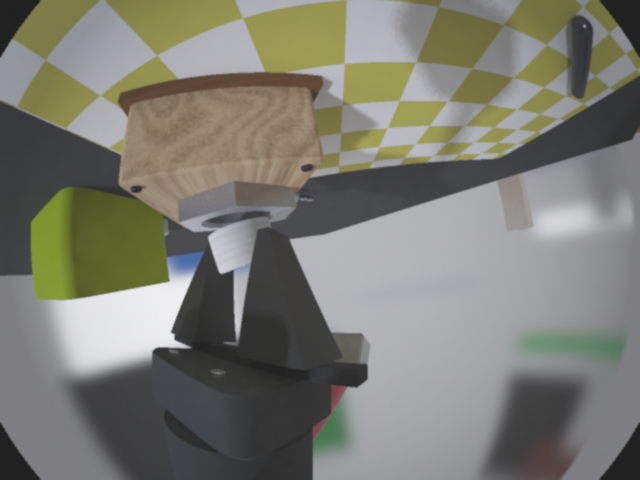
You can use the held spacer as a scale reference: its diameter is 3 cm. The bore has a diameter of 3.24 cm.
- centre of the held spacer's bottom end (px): (238, 228)
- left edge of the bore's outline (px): (205, 225)
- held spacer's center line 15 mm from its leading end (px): (248, 258)
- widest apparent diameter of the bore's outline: 67 px
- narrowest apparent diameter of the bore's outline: 12 px
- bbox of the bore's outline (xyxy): [204, 212, 271, 227]
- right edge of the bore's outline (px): (271, 216)
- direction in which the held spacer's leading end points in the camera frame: [-0.33, -0.94, 0.01]
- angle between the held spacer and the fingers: 27.4°
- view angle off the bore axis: 79.8°
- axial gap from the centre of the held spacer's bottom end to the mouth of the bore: 4 mm
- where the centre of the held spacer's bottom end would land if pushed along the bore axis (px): (237, 220)
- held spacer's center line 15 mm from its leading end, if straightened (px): (242, 260)
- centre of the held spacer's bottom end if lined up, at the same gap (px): (239, 228)
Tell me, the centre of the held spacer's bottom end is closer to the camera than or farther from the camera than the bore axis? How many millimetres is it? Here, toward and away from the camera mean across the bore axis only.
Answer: Unclear from this view: probably between 9 mm closer and 3 mm farther. I'd look again from closer, or from another side.
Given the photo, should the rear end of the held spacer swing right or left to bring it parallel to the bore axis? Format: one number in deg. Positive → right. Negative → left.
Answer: -10.2
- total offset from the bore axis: 1 mm
